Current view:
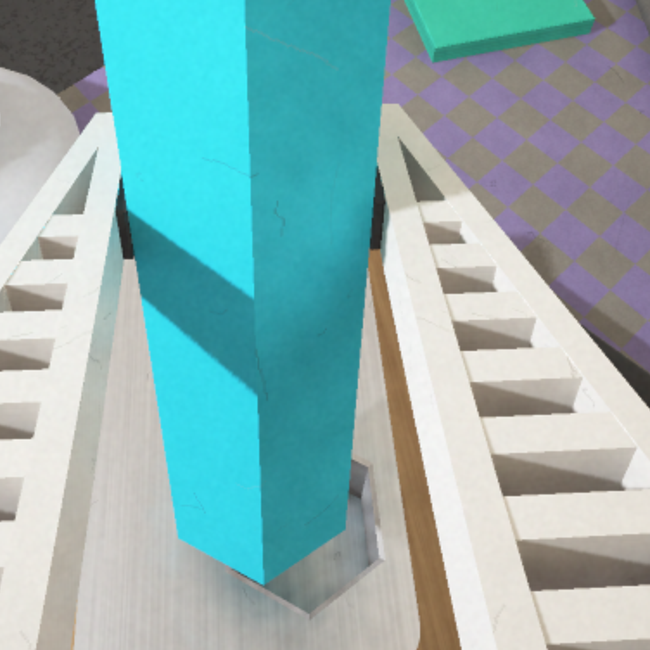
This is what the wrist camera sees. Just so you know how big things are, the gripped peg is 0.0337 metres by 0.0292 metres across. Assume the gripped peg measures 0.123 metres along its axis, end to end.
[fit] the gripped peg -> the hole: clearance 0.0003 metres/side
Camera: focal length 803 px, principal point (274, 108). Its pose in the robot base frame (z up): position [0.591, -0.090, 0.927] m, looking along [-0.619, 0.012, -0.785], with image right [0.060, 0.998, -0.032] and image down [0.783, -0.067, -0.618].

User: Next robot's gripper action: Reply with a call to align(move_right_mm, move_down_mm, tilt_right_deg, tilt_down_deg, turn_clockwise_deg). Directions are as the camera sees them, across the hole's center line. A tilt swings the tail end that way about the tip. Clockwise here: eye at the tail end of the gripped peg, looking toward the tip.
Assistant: align(7.4, -0.1, -1, 16, 0)
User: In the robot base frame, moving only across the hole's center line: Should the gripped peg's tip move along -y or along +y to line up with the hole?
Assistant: +y
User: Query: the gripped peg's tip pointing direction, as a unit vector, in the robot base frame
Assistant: [0.28, -0.04, -0.96]
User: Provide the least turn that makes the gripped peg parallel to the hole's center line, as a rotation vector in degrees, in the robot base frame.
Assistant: [2, 16, 0]
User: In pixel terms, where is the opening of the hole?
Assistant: (301, 515)
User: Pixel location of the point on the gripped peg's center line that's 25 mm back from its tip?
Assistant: (257, 405)
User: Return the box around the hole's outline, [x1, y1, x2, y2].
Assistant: [228, 433, 378, 607]
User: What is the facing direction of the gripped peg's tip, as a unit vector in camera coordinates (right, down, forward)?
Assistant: [0.01, 0.81, 0.58]
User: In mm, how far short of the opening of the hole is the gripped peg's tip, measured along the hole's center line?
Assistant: Hard to tell when looking along the axis: about 17 to 36 mm. A look from the side would help.
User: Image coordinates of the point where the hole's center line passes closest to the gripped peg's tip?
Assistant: (300, 486)
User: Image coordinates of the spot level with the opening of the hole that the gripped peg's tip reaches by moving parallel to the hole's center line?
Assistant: (265, 516)
